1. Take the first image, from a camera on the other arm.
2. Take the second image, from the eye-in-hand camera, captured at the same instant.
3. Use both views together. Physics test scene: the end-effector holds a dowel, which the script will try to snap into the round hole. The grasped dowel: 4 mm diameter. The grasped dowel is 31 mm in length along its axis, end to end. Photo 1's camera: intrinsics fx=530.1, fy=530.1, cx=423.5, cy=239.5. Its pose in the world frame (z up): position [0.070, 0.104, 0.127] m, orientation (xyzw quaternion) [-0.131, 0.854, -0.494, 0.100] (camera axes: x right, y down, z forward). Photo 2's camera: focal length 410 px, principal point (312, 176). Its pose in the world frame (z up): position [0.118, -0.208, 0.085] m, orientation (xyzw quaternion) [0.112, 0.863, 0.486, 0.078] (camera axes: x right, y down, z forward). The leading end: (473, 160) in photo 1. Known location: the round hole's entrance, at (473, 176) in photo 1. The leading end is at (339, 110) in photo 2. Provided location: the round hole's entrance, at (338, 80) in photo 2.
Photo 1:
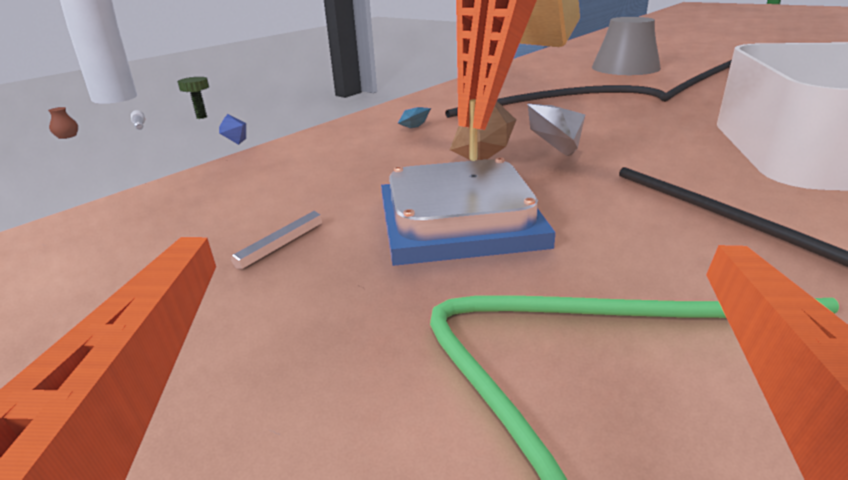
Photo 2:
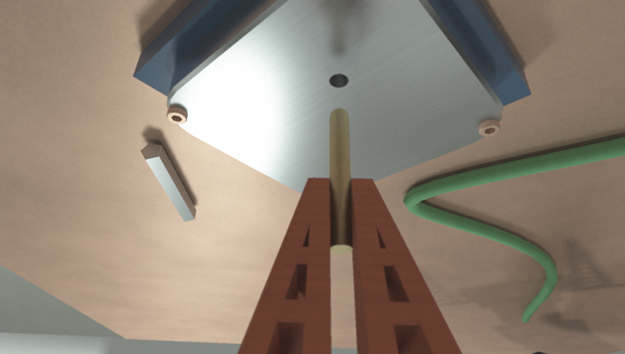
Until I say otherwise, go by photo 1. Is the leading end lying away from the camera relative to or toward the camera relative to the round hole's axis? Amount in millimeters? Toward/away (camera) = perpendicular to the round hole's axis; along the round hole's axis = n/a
0 mm

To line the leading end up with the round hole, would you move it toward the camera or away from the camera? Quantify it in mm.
0 mm

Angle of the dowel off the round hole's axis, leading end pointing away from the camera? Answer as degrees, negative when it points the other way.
0

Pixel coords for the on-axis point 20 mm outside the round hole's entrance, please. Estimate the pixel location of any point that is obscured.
(473, 138)

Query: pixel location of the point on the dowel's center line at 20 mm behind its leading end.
(473, 122)

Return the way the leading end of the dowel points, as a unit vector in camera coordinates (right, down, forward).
[0.04, 0.87, 0.49]

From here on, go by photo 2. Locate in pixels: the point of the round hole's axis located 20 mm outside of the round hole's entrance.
(339, 156)

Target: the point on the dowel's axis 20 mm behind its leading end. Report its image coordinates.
(340, 195)

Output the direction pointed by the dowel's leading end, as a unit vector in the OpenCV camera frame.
[0.02, -0.86, 0.51]

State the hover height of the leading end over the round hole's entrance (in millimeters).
8

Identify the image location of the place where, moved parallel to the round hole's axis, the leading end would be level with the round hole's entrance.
(338, 80)

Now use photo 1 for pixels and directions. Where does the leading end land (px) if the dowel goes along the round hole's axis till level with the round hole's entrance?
(473, 176)
